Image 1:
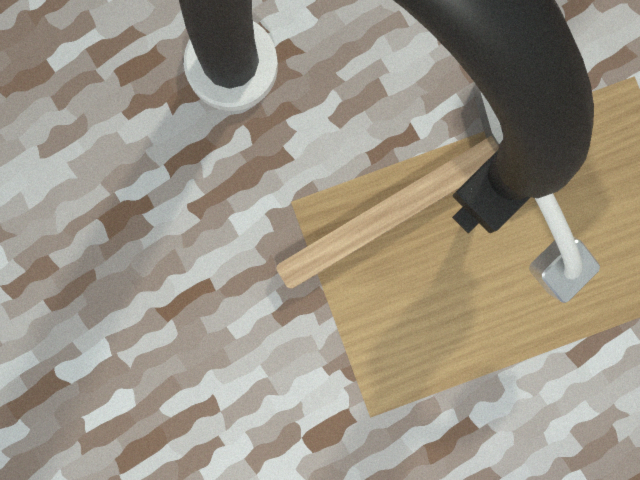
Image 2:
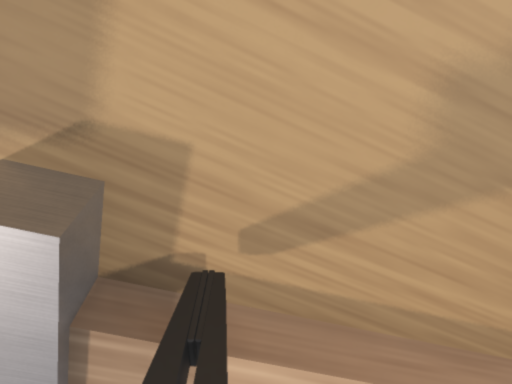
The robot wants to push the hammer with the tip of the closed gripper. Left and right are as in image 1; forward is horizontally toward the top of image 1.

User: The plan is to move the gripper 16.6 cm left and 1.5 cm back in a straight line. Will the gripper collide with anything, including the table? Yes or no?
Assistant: Yes
